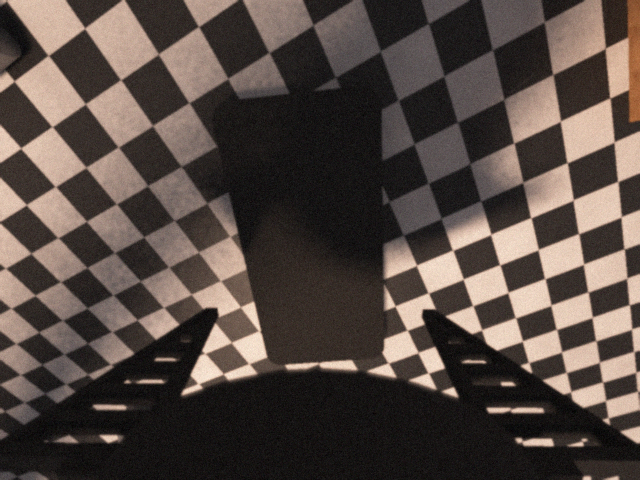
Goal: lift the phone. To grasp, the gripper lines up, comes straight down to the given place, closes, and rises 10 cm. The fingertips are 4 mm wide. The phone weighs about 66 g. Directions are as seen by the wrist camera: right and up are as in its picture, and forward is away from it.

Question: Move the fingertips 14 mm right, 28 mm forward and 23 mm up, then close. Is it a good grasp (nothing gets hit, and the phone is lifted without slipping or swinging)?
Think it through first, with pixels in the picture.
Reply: Open fingertips: (264, 252) and (430, 253)
Their height above the table: 4 mm
Way in: a finger hits the phone at (252, 253).
Answer: No
